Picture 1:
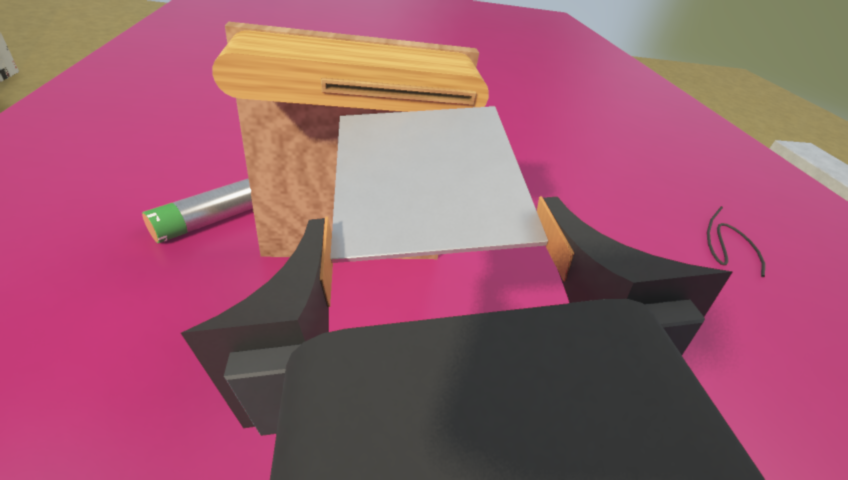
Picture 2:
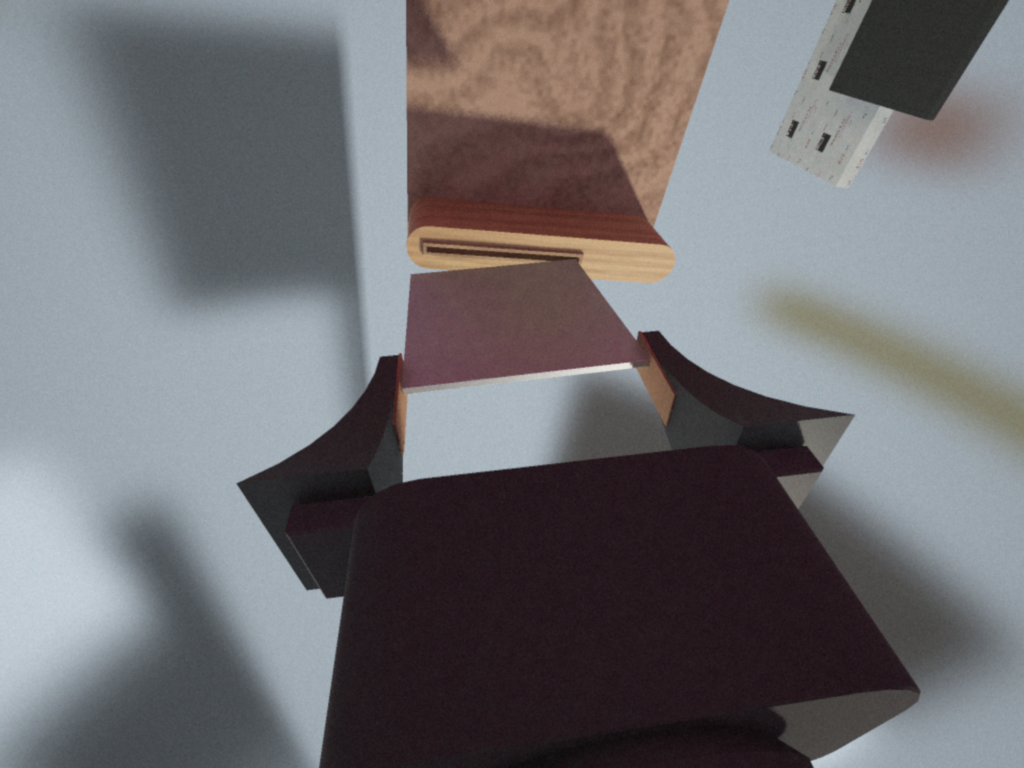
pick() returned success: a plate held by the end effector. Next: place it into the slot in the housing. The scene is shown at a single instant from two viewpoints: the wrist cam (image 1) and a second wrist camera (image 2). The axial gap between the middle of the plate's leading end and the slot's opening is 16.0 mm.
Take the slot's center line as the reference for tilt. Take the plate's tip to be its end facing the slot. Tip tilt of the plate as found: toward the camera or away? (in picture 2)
As found, the tip is tilted 6.4° away from the camera.
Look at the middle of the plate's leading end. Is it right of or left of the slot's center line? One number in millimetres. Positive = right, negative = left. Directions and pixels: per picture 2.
-5.2
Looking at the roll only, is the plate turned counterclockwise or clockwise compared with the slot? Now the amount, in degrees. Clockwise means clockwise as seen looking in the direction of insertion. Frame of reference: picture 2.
counterclockwise, 9.1 deg
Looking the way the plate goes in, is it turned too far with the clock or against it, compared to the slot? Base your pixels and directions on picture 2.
Against it
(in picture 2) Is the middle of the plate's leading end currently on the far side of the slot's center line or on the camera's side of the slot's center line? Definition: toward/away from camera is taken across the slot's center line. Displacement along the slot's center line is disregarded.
camera's side
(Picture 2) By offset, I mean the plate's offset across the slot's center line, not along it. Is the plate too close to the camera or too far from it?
Too close
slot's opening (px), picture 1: [400, 92]
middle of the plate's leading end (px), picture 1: [418, 113]
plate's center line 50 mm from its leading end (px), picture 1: [431, 195]
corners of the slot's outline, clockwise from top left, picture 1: [325, 83], [471, 95], [470, 101], [325, 89]
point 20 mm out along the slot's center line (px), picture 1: [404, 112]
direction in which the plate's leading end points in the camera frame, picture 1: [-0.10, -0.74, 0.67]
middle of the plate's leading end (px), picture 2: [494, 268]
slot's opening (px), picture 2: [505, 254]
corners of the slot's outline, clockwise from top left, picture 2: [427, 246], [579, 257], [578, 263], [427, 252]
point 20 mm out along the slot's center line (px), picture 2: [511, 279]
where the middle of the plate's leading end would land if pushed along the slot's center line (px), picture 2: [490, 250]
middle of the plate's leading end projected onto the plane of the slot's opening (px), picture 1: [414, 97]
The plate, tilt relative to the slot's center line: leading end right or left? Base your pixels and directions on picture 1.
right
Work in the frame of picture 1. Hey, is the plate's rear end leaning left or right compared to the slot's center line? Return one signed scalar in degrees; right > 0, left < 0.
-2.6
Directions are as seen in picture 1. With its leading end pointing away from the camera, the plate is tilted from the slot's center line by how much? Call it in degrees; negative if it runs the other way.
-6.4
